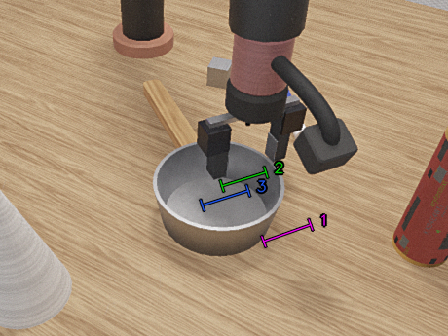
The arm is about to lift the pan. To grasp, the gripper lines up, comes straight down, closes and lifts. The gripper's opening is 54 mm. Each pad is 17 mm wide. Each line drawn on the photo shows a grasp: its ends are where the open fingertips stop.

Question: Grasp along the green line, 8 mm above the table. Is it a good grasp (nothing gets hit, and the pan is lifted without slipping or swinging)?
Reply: No
